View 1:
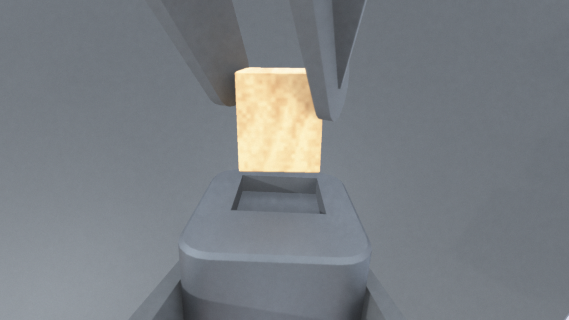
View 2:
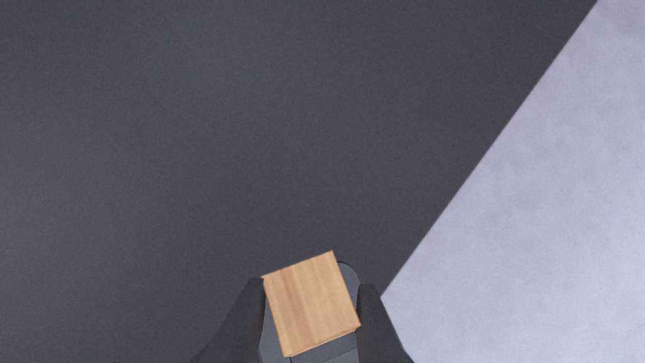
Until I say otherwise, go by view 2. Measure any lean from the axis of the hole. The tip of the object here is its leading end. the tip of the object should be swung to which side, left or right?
left
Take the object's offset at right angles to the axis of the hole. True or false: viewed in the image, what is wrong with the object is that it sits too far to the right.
False
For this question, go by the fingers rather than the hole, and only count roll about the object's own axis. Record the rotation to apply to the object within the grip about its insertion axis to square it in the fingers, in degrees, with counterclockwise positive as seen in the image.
-23°
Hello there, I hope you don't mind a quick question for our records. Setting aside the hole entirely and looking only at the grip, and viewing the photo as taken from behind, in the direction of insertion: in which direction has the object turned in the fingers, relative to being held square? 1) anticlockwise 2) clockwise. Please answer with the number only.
1
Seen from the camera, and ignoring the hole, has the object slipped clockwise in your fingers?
No
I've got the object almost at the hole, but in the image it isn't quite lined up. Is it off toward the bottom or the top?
top
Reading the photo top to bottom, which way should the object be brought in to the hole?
Toward the bottom
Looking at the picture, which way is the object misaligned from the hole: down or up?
Up
